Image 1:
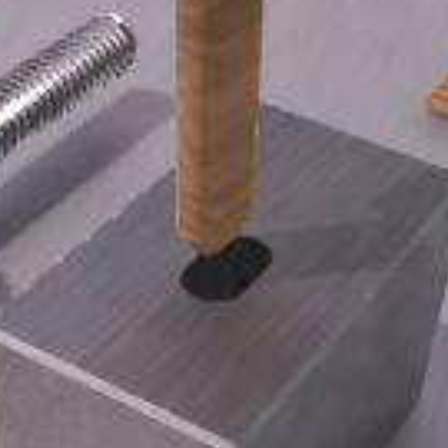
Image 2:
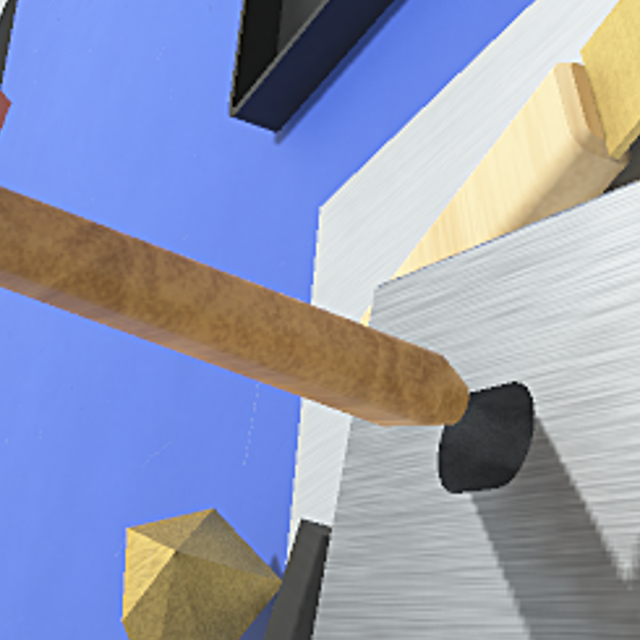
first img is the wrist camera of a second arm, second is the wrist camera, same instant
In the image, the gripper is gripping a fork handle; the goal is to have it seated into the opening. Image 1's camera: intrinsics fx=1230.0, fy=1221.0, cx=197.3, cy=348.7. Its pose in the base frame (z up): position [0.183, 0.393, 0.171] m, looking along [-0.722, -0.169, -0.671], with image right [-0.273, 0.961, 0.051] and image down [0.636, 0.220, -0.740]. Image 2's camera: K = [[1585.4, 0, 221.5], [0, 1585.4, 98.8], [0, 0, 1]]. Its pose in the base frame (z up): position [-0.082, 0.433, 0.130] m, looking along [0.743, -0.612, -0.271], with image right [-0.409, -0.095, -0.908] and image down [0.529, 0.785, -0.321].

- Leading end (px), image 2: [445, 404]
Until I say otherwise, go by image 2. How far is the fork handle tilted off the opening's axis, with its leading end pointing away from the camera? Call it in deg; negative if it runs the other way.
-1
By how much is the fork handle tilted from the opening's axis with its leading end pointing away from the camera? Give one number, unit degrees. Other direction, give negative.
-1
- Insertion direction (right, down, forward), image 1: [-0.05, 0.74, 0.67]
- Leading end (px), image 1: [215, 239]
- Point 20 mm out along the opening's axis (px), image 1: [236, 156]
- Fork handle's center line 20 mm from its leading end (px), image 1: [218, 123]
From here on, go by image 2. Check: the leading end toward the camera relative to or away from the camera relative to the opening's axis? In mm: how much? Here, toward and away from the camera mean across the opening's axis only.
Away, 0.8 mm
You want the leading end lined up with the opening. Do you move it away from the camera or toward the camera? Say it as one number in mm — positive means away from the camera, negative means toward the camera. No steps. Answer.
-0.8
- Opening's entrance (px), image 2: [483, 438]
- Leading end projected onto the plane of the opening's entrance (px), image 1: [214, 262]
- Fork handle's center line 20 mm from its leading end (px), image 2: [261, 335]
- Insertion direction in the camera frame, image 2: [0.91, 0.32, 0.27]
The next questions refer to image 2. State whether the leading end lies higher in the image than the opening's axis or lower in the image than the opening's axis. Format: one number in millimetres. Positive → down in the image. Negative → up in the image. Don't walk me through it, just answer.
-2.1
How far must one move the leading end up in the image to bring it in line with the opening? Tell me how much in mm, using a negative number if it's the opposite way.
-2.1
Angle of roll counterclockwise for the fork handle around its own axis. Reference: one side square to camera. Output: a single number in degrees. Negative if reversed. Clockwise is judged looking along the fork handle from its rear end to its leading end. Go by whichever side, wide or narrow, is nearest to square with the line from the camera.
11
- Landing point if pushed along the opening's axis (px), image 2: [485, 416]
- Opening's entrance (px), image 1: [227, 267]
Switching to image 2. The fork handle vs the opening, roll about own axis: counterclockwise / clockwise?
Clockwise
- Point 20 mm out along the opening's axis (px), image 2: [298, 381]
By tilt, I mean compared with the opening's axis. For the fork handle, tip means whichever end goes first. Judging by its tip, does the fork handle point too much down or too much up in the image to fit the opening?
down
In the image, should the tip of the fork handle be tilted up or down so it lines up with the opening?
up
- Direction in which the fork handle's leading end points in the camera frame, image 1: [-0.01, 0.76, 0.65]
